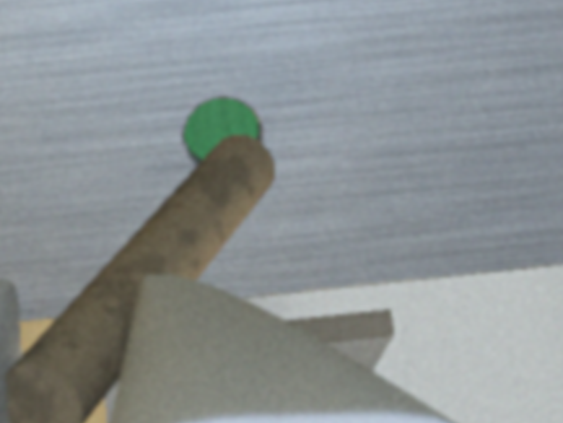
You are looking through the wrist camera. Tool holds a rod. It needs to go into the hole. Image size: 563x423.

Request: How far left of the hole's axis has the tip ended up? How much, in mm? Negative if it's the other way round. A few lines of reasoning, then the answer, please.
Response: Tip at [242, 166], hole at [222, 135]
Gap along the axis ≈ 11.7 mm
Pushed straight in, it lands at [233, 130]
Its miss has a component of 11.9 px right
Scale that way ≈ 10.39 px/mm
Offset = 11.9 / 10.39 = 1.1 mm
So: -1.1
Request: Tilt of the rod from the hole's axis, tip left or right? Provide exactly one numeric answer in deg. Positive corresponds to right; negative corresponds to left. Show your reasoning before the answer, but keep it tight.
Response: Tip at [242, 166]
30 mm back along its center line: [109, 323]
If it were straight, that would be at [274, 292]
The difference has a component of 170.3 px left
At about 14.06 px/mm, that's 170.3 / 14.06 = 12.1 mm
Its tail end leans asin(12.1 / 30) = 24° that way, so its tip points right
So: 24
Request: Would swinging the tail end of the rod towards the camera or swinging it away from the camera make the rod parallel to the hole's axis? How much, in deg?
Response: 1° towards
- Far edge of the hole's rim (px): [231, 171]
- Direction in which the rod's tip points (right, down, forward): [0.32, -0.36, 0.88]
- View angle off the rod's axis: 30°
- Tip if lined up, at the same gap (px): [231, 172]
